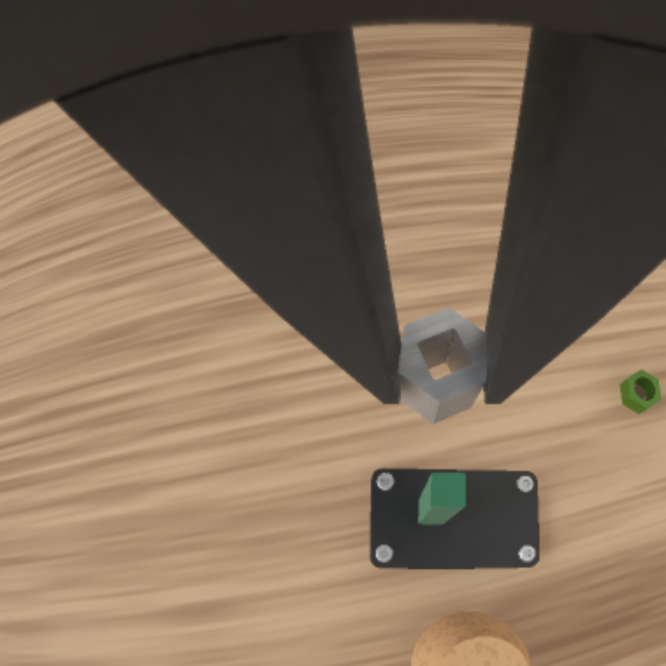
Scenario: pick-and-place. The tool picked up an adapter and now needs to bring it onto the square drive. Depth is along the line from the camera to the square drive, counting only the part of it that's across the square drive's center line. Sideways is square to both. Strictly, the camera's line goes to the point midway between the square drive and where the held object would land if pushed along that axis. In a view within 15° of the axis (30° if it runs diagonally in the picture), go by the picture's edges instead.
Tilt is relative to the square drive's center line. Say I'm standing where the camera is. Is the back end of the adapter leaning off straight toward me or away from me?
Toward
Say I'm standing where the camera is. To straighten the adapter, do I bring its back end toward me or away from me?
Away
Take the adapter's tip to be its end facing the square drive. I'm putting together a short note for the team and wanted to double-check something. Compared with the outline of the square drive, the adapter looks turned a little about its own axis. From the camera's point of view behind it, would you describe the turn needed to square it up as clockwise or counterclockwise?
Clockwise
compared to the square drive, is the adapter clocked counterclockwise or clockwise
counterclockwise
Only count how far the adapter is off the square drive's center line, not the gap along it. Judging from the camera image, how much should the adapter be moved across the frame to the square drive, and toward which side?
14.2 mm toward the right
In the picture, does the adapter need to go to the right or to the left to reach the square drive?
It needs to go to the right.
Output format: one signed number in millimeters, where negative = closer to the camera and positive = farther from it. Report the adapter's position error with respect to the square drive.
25.8
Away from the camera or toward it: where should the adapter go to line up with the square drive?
Toward it
